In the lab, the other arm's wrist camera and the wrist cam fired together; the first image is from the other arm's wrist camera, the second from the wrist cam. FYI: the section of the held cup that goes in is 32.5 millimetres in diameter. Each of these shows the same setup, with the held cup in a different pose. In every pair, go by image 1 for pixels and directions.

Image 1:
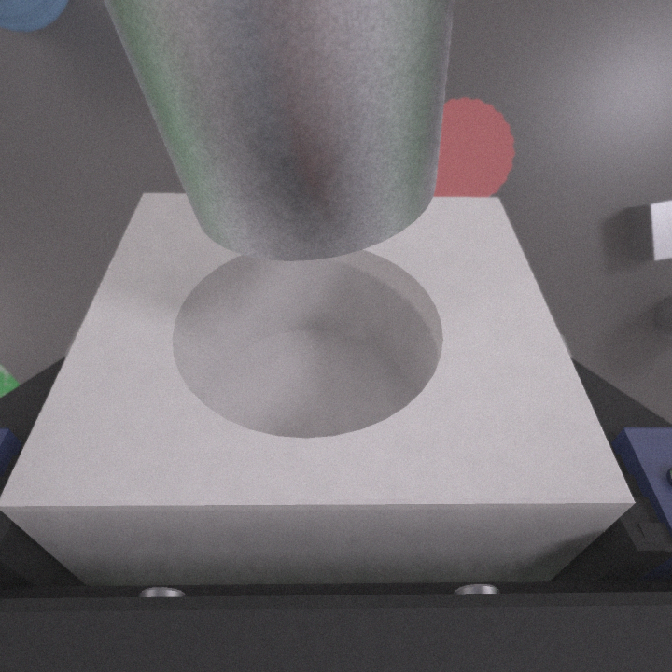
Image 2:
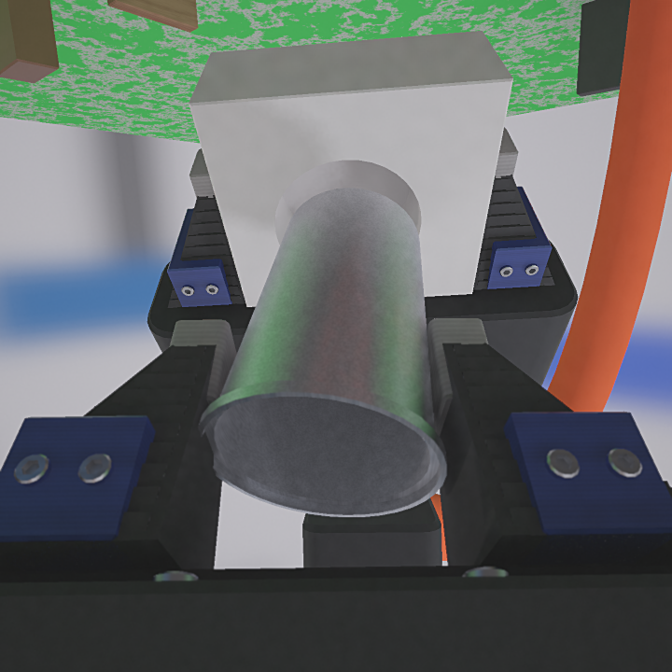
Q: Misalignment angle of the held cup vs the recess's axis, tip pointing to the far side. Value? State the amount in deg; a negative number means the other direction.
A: -1
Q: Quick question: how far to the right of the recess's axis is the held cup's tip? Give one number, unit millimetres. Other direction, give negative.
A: 1.0
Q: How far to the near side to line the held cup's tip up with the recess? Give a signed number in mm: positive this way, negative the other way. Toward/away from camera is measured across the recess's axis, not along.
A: 7.5
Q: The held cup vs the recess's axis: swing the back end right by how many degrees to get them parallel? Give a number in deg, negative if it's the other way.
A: 7
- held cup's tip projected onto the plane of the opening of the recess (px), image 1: [315, 289]
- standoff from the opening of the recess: 18.6 mm

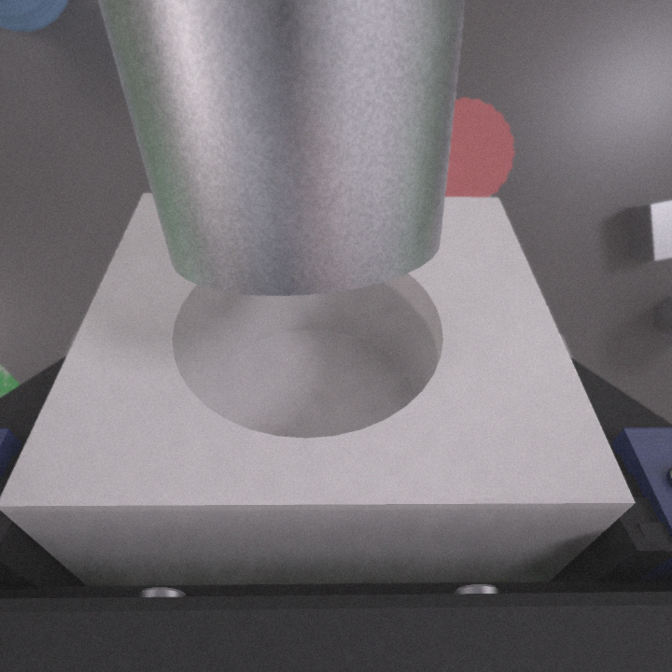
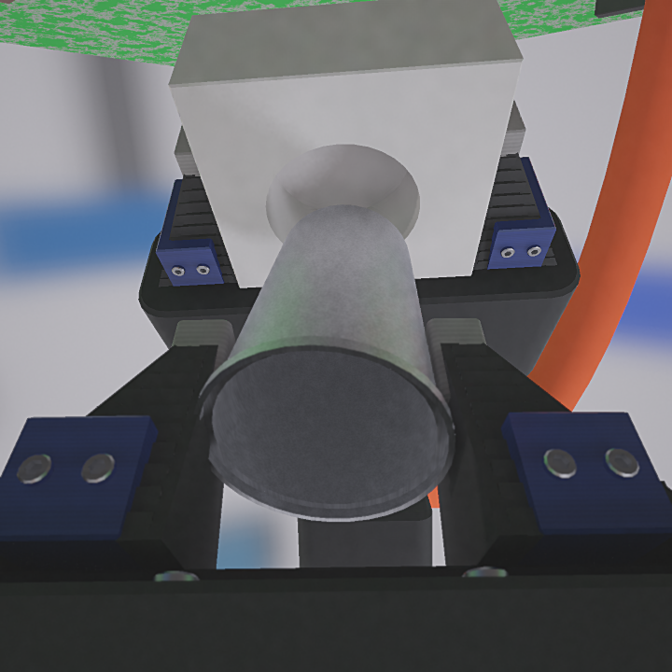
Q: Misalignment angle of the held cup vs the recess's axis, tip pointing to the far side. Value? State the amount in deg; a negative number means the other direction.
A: -19
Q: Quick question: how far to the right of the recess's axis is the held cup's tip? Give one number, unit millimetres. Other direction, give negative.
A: -0.1
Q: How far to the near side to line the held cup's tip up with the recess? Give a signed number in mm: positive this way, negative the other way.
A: -2.8
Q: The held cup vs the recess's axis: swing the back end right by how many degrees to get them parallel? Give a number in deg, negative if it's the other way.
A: 3
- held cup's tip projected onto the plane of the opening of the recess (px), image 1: [309, 335]
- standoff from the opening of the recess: 16.9 mm
